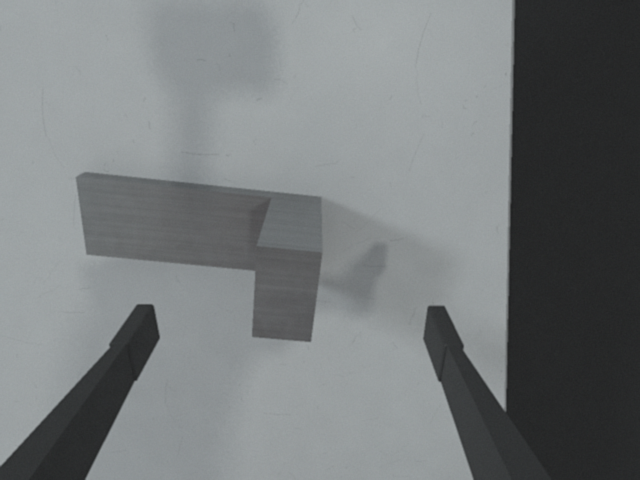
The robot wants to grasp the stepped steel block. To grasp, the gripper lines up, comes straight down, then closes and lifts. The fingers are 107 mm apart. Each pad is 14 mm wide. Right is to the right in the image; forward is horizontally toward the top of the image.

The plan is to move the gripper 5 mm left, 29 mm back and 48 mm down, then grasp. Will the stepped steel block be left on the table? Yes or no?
Yes

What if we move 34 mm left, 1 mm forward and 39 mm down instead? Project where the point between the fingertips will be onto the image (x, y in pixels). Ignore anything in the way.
(225, 272)

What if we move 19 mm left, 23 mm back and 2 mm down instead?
(249, 364)
